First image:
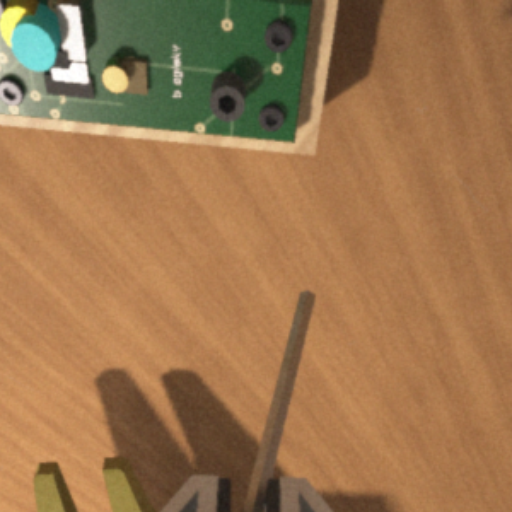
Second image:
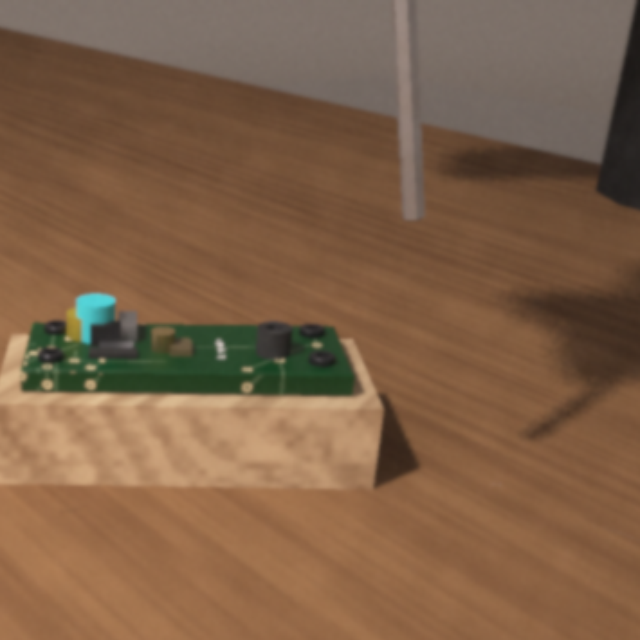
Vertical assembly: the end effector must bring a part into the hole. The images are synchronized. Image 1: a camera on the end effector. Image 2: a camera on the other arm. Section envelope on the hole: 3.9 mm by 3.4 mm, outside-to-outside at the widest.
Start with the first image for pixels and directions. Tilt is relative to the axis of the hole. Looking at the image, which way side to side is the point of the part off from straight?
Right
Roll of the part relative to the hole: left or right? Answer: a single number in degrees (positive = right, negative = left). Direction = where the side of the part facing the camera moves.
-3
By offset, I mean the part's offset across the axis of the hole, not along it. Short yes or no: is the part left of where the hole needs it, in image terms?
No
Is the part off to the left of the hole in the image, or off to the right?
It's off to the right.
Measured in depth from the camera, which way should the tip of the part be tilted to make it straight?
Toward the camera
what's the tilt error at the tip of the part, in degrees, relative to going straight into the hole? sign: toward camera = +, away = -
-2°
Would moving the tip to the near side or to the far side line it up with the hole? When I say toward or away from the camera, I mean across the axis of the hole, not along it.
Near side
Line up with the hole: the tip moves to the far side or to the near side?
Near side
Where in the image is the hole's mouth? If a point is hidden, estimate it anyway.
(227, 104)
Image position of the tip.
(307, 296)
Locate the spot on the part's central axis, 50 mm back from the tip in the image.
(256, 498)
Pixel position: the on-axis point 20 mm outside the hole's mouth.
(221, 167)
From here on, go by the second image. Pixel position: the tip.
(413, 218)
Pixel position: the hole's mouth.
(275, 327)
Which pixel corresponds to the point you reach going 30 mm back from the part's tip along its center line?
(404, 20)
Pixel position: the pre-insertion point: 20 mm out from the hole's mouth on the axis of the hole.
(283, 223)
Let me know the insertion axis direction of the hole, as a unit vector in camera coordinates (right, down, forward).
[0.00, 0.86, 0.50]
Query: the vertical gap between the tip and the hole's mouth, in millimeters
26.9 mm
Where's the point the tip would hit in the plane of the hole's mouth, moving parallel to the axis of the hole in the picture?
(392, 371)
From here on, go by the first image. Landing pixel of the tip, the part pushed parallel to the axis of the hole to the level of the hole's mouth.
(306, 211)
